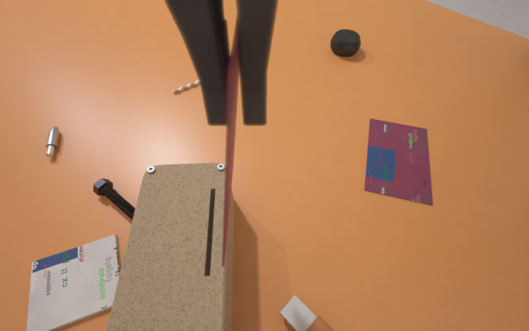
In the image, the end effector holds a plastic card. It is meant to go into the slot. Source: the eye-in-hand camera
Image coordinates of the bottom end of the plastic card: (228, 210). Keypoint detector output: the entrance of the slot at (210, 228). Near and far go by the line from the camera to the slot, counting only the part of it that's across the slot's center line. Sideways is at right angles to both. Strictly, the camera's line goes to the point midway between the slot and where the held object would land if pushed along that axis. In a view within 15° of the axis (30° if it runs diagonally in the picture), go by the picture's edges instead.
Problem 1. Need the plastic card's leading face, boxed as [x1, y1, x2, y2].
[222, 169, 233, 263]
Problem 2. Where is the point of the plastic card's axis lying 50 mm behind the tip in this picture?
(232, 127)
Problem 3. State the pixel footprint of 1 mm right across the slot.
1.7
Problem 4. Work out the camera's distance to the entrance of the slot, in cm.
18.1 cm
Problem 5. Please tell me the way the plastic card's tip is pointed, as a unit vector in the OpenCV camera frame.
[-0.12, 0.68, 0.72]
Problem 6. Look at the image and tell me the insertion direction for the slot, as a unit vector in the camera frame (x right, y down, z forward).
[0.00, 0.58, 0.82]
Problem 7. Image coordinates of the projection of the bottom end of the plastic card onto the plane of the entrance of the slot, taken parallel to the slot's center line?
(235, 242)
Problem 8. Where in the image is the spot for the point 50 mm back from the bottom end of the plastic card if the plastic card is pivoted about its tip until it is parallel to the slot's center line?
(212, 141)
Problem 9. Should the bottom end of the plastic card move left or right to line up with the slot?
left
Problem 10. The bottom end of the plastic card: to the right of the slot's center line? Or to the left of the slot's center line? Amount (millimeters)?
right, 11.7 mm
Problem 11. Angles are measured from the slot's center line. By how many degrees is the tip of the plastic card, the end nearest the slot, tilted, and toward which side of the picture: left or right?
9.3° to the left
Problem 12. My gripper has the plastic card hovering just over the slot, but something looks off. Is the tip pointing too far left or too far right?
Too far left.
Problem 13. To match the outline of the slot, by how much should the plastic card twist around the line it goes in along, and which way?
Anticlockwise, 2.6°.
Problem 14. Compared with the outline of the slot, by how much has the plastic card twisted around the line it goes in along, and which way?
Clockwise, 2.6°.
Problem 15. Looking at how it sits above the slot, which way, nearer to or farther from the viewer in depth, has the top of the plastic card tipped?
Away from the viewer
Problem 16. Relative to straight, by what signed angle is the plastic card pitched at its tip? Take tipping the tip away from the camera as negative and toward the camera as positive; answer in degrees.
+4.8°
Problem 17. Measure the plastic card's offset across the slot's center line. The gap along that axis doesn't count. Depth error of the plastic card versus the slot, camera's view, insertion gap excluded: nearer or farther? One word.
nearer
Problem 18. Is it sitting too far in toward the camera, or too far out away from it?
Too far in toward the camera
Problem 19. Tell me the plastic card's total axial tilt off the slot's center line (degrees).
10.5 degrees
